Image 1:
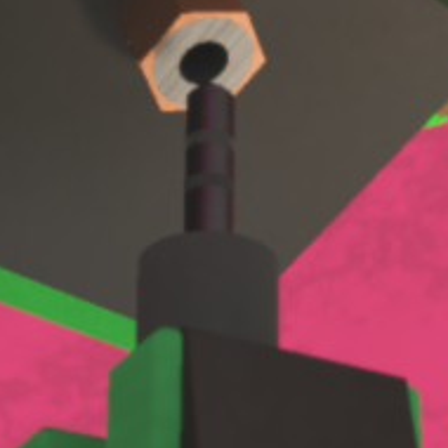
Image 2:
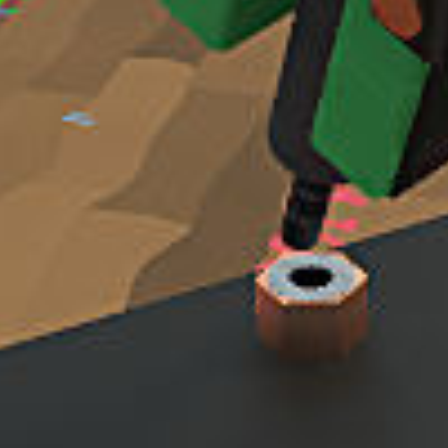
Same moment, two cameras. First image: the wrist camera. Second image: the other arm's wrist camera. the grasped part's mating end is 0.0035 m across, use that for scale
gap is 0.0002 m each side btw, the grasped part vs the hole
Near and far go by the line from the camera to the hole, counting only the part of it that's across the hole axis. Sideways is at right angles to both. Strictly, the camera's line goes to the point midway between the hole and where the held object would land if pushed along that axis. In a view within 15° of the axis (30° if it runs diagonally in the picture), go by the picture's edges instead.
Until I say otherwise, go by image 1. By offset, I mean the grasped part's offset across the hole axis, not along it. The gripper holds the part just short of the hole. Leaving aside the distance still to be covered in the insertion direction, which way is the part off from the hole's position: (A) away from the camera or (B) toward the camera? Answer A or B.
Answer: B

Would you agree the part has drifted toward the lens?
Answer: Yes

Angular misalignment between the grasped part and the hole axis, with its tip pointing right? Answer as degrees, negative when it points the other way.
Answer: 24

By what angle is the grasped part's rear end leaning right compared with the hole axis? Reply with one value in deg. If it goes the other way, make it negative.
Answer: -24

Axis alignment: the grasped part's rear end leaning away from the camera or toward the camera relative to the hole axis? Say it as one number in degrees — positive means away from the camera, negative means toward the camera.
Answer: 11

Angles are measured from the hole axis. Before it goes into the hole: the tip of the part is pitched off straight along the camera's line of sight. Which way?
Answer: Toward the lens
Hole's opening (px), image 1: (203, 62)
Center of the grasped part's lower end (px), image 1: (210, 92)
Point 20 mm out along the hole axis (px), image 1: (297, 240)
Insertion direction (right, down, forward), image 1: [-0.33, -0.72, 0.61]
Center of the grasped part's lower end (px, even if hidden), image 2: (298, 238)
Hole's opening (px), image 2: (311, 277)
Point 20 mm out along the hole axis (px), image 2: (305, 72)
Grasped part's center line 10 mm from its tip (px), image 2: (317, 168)
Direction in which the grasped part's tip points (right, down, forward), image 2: [-0.16, 0.63, 0.76]
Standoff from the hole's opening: 0.44 cm
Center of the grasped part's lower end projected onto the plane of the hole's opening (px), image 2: (299, 281)
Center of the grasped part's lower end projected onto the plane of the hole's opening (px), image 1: (191, 56)

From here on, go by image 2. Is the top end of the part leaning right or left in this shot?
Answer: Right.

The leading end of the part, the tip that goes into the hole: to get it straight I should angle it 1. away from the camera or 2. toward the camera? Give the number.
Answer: 2
